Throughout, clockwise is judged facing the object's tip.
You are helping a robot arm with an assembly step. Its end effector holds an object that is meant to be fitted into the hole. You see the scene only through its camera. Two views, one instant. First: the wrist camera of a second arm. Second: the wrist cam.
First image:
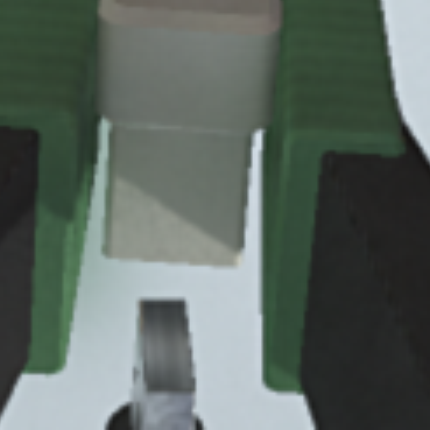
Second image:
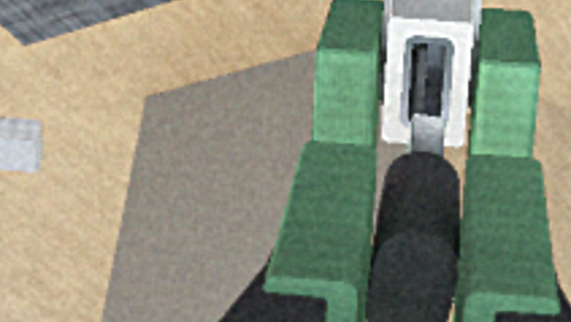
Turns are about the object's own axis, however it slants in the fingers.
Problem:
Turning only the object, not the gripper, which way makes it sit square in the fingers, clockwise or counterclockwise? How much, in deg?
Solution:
7° clockwise
